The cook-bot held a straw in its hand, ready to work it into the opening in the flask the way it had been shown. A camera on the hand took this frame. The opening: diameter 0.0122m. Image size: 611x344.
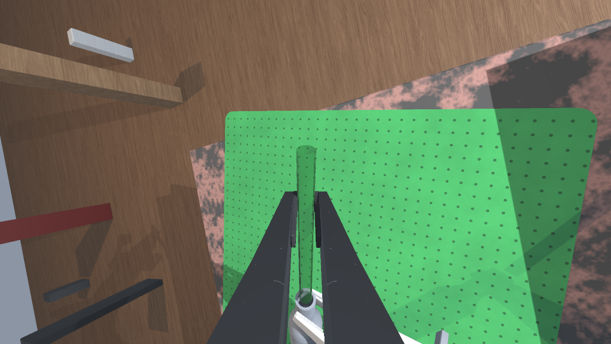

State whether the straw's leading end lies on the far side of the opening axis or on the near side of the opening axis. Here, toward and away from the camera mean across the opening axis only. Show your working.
Tip at (305, 297), opening at (305, 298)
Gap along the axis ≈ 6.0 mm
Pushed straight in, it lands at (305, 300)
Its miss has a component of 1.8 px to the near side
Scale that way ≈ 1.4 px/mm
Offset = 1.8 / 1.4 = 1.3 mm
Answer: near side

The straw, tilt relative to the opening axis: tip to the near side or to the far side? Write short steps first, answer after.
Tip at (305, 297)
50 mm back along its center line: (305, 254)
If it were straight, that would be at (305, 263)
The difference has a component of 10.0 px to the far side
At about 1.52 px/mm, that's 10.0 / 1.52 = 6.6 mm
Its tail end leans asin(6.6 / 50) = 8° that way, so its tip points to the near side
Answer: near side

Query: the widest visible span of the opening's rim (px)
17 px

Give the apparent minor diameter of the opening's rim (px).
16 px

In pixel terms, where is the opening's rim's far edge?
(305, 290)

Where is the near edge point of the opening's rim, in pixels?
(305, 307)

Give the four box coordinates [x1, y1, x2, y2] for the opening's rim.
[297, 290, 313, 307]

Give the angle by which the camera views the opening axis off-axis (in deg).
21°

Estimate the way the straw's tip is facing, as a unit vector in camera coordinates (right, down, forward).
[0.00, 0.83, 0.56]
